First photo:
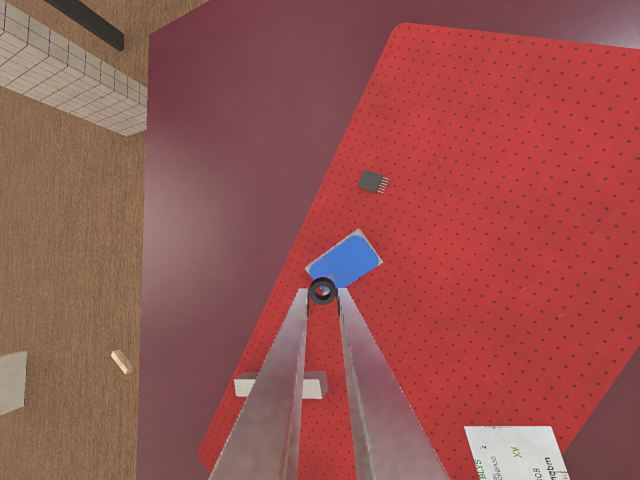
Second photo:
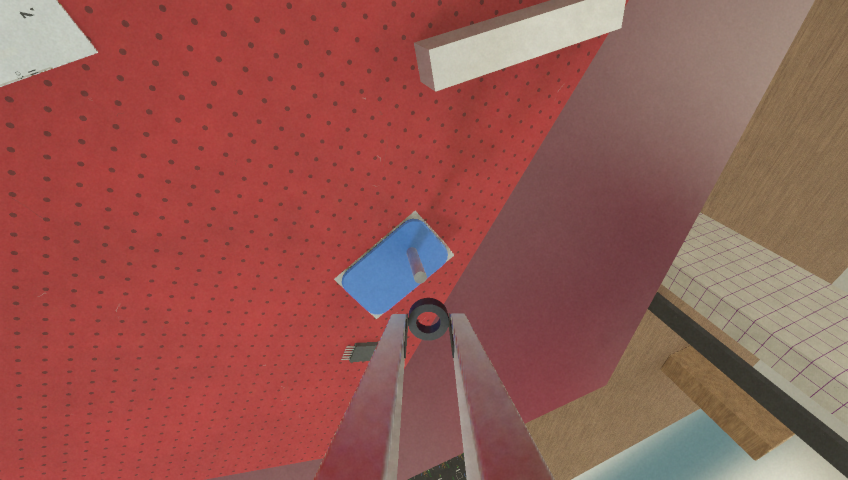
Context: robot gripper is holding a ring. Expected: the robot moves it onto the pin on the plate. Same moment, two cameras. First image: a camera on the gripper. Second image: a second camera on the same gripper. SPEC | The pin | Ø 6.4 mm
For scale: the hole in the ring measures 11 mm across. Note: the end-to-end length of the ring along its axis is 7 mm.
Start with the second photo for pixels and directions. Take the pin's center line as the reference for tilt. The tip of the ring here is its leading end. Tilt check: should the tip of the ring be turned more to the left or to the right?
left

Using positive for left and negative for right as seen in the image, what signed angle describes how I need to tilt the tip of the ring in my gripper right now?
7.9°

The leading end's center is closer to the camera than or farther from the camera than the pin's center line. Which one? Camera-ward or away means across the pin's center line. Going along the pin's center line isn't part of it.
farther

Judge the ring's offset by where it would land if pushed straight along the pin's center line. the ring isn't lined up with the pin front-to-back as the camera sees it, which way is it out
back, away from the camera
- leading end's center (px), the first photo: (322, 288)
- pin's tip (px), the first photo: (327, 295)
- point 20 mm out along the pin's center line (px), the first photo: (323, 309)
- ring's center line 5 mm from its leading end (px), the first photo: (322, 292)
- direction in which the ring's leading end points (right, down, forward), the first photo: [0.00, -0.30, 0.95]
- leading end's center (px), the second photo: (428, 315)
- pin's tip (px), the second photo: (420, 277)
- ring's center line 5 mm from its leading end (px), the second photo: (428, 320)
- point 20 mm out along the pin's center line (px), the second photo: (426, 296)
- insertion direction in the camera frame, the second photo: [-0.15, -0.32, 0.94]
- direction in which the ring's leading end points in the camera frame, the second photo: [0.00, -0.30, 0.95]
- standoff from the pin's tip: 1.43 cm
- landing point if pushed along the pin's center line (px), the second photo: (423, 300)
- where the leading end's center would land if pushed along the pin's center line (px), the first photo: (325, 280)
